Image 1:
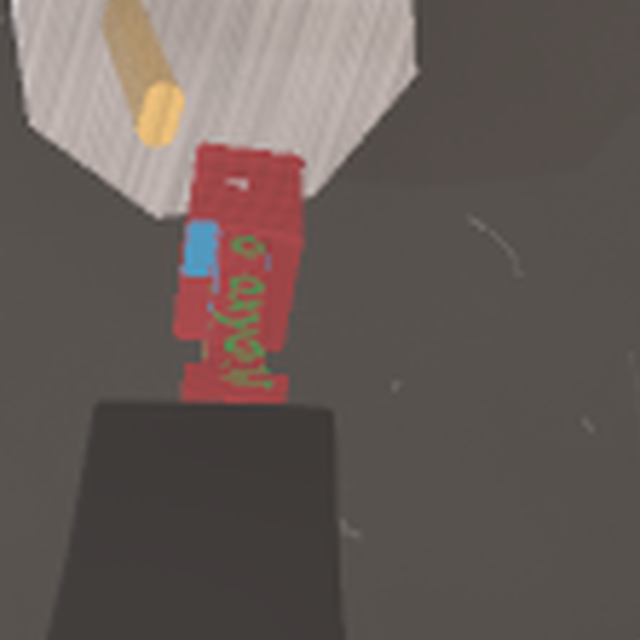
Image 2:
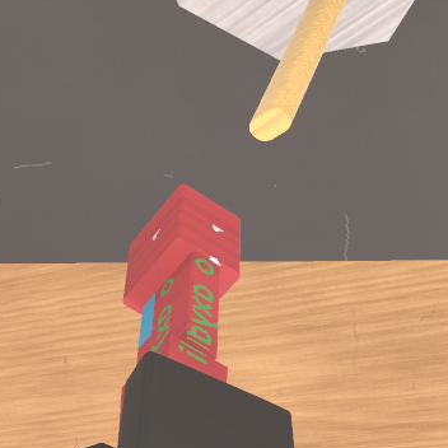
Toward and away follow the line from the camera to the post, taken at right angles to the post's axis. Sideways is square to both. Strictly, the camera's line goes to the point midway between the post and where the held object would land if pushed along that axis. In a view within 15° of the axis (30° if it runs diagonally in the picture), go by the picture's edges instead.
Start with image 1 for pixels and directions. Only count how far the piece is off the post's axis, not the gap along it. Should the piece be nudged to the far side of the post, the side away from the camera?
No
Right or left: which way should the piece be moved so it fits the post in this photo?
left
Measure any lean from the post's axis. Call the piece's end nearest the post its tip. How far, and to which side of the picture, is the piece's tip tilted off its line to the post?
14.9° to the right
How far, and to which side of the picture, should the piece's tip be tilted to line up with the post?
14.9° to the left
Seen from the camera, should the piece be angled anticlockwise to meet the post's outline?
No
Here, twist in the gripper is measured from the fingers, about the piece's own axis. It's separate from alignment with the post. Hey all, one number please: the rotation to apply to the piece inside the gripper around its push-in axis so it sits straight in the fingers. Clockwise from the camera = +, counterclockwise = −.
-7.3°
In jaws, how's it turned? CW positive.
+7.3°
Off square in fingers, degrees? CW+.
+7.3°
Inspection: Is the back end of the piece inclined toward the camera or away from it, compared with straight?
The back end is inclined 10.1° away from the camera.
